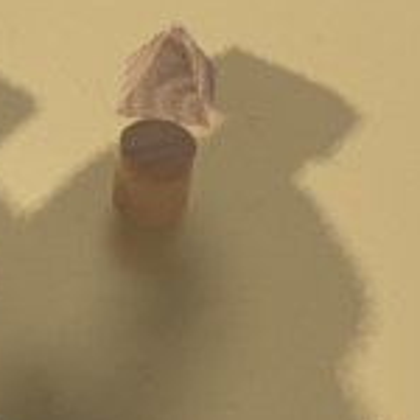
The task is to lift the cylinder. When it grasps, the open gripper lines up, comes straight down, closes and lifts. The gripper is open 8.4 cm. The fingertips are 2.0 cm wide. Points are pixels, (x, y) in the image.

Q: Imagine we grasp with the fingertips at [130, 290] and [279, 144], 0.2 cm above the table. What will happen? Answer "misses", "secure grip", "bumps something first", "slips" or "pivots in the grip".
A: slips
